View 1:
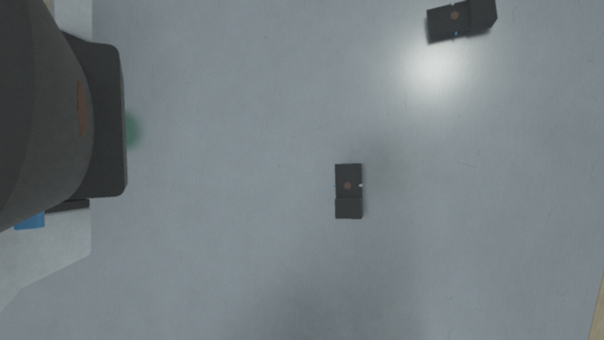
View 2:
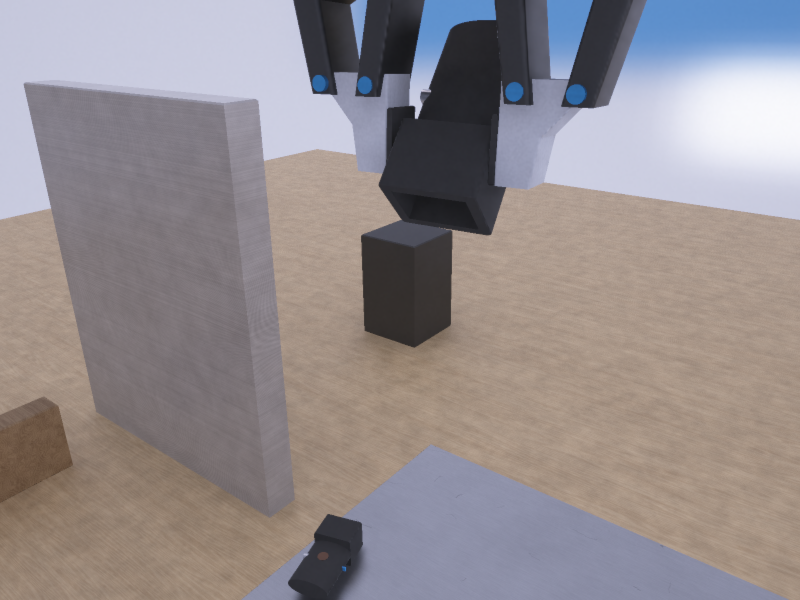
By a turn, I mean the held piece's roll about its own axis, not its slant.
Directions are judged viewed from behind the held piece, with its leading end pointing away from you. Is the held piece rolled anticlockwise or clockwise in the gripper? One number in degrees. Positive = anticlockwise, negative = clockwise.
+2
